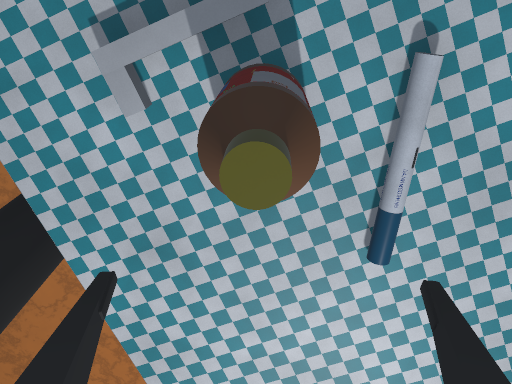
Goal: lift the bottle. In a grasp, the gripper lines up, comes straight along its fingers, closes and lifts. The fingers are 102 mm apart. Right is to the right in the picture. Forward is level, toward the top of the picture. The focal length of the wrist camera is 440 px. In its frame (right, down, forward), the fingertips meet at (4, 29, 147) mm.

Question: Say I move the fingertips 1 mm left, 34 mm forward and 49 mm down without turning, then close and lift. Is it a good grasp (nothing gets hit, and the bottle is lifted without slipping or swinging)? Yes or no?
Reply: Yes

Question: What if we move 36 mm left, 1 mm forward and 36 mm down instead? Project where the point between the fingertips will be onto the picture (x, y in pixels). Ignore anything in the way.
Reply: (182, 226)

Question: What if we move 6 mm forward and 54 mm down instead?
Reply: (269, 199)
